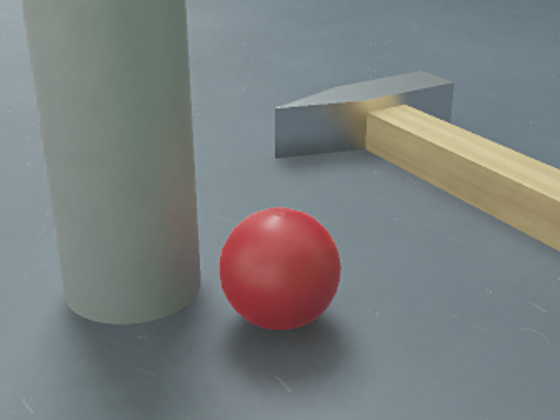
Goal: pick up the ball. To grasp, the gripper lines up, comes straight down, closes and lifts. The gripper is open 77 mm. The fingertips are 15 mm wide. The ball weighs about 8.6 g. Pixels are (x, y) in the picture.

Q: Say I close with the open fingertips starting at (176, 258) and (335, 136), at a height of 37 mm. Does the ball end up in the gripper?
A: No.
